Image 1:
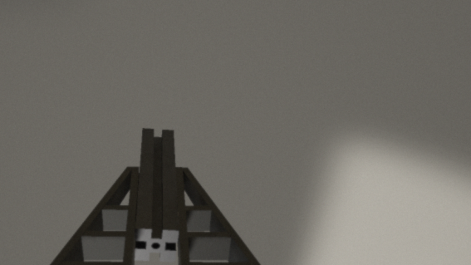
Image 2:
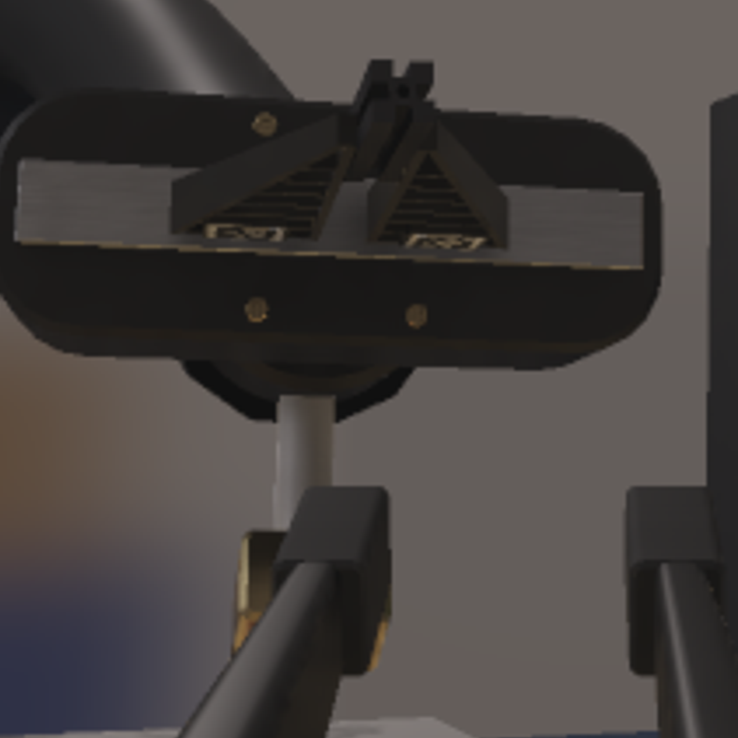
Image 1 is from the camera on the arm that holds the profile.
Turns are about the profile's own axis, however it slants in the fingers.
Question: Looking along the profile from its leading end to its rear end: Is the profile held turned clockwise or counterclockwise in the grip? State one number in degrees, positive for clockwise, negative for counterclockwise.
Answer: -3.6
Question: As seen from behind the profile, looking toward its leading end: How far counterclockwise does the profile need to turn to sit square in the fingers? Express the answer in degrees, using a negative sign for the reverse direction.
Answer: 3.6
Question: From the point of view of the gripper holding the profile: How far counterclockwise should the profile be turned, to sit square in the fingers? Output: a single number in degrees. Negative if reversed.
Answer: 3.6
